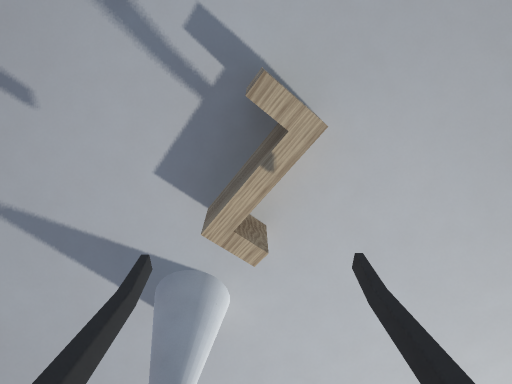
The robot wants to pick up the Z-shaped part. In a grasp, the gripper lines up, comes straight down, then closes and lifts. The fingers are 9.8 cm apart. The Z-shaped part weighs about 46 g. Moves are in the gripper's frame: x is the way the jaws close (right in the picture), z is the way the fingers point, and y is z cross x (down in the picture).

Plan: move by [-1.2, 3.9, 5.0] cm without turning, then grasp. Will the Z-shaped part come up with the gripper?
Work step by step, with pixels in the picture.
Open fingertips: [165, 257] and [304, 256]
Their height above the table: 2.3 cm
Way in: clear.
The fingers overlap it by 1.1 cm from their tips.
They meet a corner or a slope.
That's too steep for friction to hold.
Answer: No.
